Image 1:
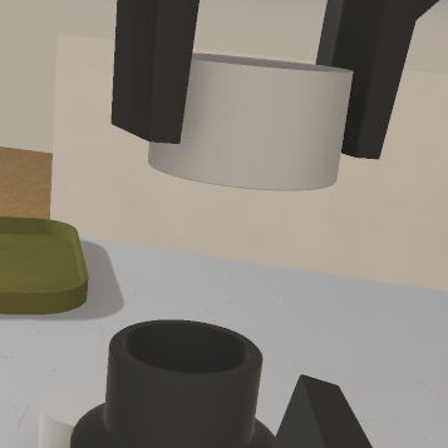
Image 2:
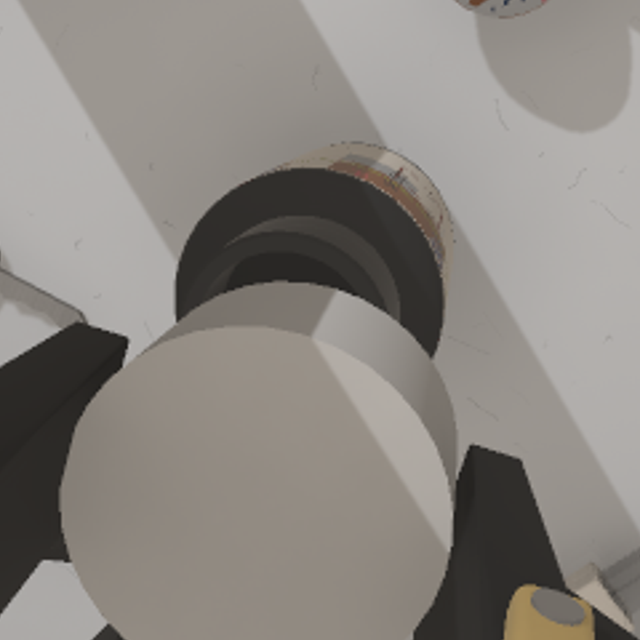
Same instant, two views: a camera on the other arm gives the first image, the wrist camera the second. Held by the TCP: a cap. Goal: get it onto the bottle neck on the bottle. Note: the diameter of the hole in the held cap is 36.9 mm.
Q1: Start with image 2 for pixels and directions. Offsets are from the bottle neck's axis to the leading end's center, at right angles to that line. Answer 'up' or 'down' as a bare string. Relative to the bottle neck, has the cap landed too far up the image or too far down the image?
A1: down

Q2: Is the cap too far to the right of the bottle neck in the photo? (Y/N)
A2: Y
